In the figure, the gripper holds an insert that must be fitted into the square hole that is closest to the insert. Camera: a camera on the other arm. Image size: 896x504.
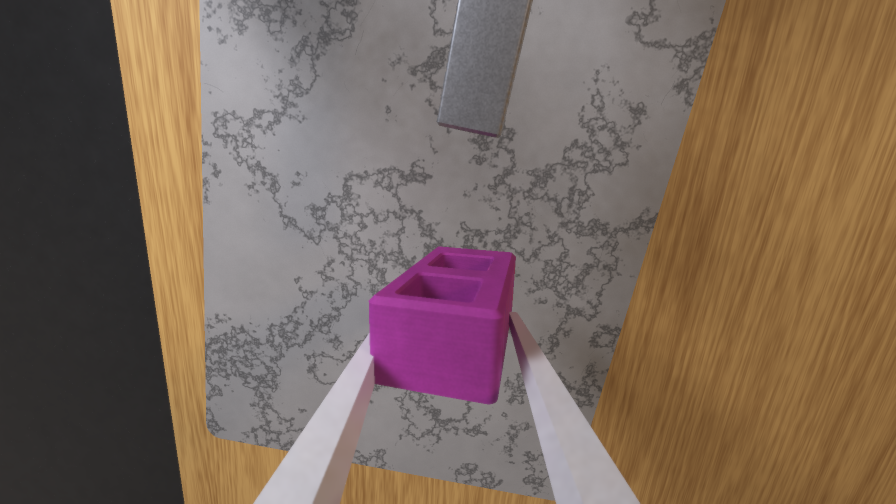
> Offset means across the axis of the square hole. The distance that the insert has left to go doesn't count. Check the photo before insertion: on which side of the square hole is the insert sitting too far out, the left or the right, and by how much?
The right, 1 mm
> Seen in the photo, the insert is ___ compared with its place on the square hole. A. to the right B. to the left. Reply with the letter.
A
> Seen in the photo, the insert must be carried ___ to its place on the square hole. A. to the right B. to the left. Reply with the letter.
B
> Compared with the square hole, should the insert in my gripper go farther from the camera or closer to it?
It should go farther from the camera.
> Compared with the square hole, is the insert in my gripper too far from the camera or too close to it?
It's too close to the camera.
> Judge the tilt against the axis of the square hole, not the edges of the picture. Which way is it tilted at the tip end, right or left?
left
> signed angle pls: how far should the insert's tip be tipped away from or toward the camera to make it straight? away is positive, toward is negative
-6.0°
